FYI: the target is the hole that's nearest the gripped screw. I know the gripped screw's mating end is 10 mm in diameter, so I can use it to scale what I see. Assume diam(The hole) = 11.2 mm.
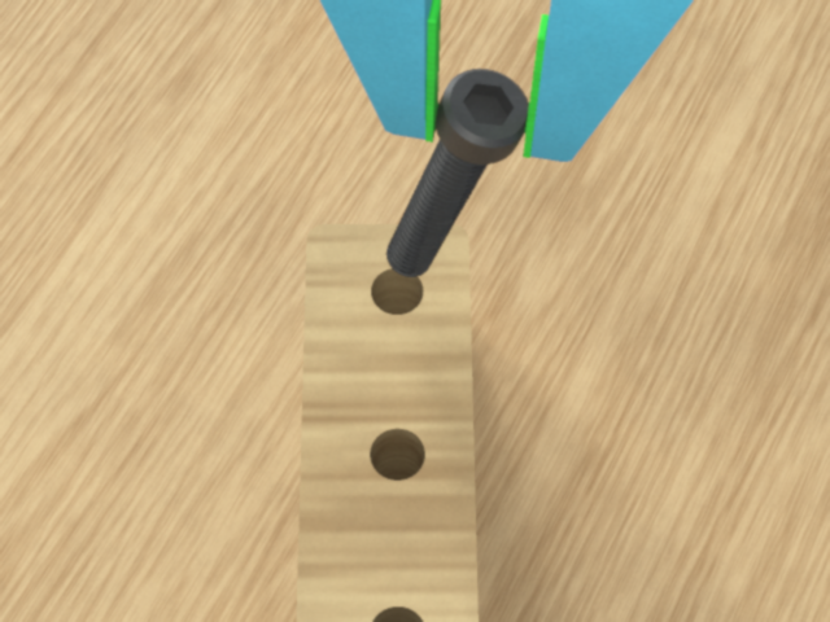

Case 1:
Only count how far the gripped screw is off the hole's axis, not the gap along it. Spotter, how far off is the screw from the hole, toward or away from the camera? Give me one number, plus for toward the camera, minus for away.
-2 mm
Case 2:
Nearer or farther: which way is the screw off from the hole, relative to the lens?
Farther
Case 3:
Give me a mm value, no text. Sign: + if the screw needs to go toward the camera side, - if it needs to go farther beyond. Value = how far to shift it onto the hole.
2
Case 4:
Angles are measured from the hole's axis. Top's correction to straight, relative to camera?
2.3° away from the camera.
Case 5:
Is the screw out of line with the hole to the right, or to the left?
right
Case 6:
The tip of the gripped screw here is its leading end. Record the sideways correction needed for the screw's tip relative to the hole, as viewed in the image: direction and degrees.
Right, 12.8°
